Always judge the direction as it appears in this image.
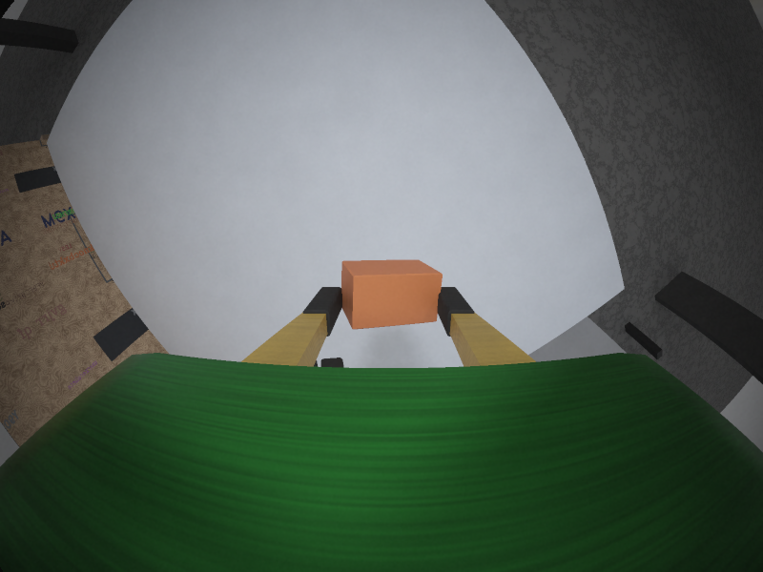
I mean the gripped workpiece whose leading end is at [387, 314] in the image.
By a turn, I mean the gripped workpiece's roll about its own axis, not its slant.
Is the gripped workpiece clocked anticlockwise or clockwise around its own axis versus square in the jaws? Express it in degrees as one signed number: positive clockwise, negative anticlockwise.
-19.1
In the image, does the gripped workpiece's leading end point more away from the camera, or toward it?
Away
